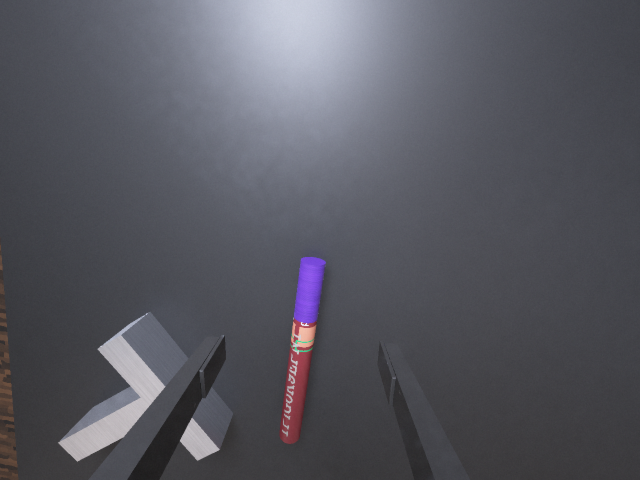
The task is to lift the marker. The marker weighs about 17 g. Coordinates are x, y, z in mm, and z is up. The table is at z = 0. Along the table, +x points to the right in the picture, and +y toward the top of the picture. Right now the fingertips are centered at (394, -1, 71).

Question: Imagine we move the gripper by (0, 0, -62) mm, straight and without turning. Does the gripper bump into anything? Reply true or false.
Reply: false
